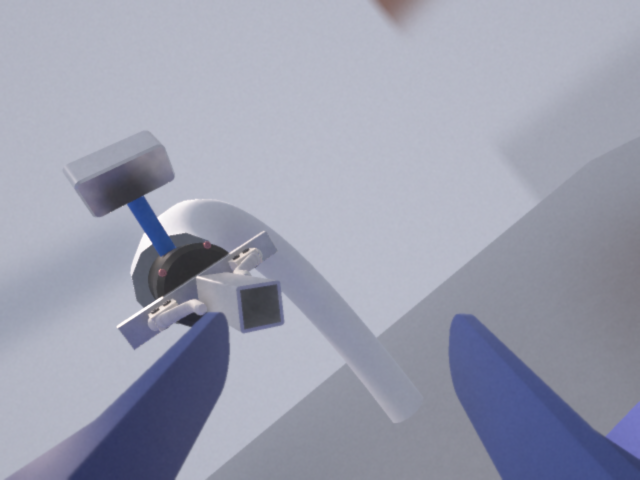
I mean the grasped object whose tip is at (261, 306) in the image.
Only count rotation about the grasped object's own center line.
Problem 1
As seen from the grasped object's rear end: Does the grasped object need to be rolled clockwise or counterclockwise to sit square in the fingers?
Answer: Clockwise
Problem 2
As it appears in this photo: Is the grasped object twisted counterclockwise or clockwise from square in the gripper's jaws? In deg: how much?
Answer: 26° clockwise
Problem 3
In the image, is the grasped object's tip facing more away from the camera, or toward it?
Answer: Toward
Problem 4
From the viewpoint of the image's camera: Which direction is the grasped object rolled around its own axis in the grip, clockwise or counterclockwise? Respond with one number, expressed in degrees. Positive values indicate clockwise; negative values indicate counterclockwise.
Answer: 26
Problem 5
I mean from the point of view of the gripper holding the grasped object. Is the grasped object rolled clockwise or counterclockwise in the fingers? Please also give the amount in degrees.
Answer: 26° counterclockwise
